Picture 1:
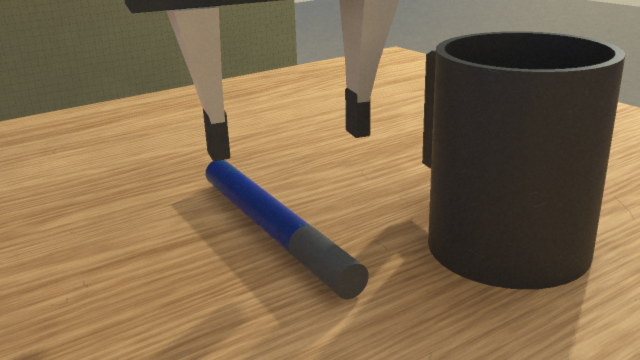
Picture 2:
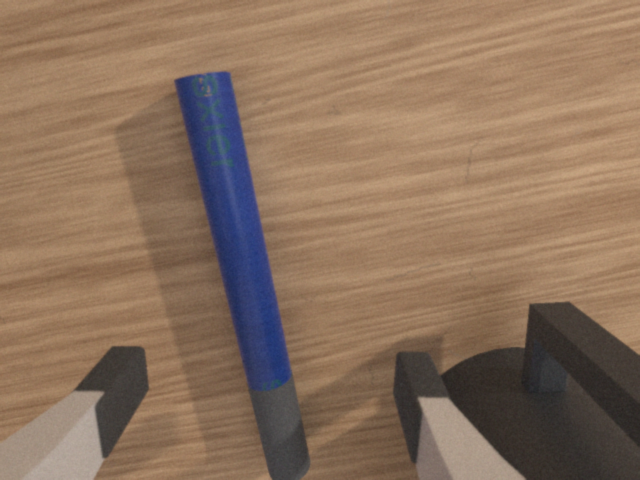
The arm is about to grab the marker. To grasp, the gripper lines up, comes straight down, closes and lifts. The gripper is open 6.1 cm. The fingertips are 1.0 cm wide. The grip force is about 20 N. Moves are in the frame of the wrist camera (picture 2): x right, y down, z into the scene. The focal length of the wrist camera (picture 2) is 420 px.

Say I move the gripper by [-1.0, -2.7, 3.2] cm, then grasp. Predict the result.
It's held firmly, and lifts cleanly.

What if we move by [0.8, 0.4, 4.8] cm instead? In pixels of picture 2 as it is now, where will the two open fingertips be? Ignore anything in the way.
[223, 339] and [392, 343]

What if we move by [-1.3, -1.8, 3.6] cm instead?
[153, 281] and [336, 285]

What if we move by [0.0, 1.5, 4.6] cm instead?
[200, 372] and [371, 376]
